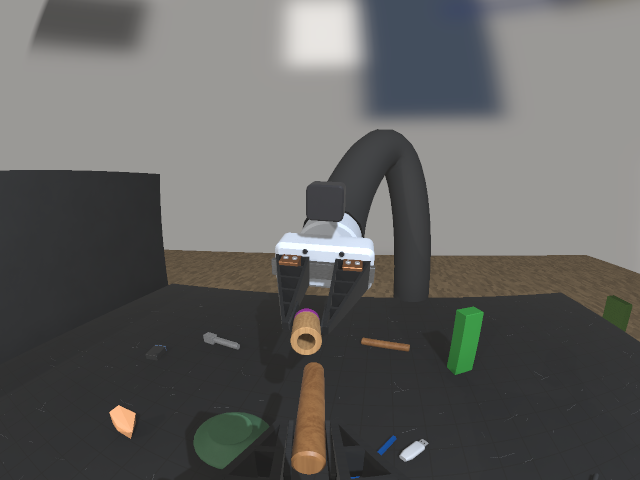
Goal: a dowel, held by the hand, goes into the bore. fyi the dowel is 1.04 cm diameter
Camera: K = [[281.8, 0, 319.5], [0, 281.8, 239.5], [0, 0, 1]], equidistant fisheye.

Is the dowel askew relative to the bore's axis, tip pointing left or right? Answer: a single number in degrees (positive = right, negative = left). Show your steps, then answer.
Tip at (313, 370)
50 mm back along its center line: (310, 426)
If it were straight, that would be at (316, 435)
The difference has a component of 6.0 px left
At about 2.83 px/mm, that's 6.0 / 2.83 = 2.1 mm
Its tail end leans asin(2.1 / 50) = 2° that way, so its tip points right
Answer: 2
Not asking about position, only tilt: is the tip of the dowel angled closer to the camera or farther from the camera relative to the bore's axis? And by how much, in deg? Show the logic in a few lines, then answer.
Tip at (313, 370)
50 mm back along its center line: (310, 426)
If it were straight, that would be at (316, 435)
The difference has a component of 8.3 px closer to the camera
At about 1.94 px/mm, that's 8.3 / 1.94 = 4.3 mm
Its tail end leans asin(4.3 / 50) = 5° that way, so its tip points farther from the camera
Answer: Farther, 5 degrees
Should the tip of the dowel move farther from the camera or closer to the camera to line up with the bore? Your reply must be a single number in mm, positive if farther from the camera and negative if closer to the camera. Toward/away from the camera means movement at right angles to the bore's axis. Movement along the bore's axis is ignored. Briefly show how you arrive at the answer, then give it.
Tip at (313, 370), bore at (306, 341)
Gap along the axis ≈ 25.1 mm
Pushed straight in, it lands at (313, 350)
Its miss has a component of 8.3 px farther from the camera
Scale that way ≈ 1.5 px/mm
Offset = 8.3 / 1.5 = 5.5 mm
Answer: -5.5
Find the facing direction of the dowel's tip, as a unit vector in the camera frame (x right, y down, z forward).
[0.00, 0.03, 1.00]
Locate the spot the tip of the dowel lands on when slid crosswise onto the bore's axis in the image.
(305, 361)
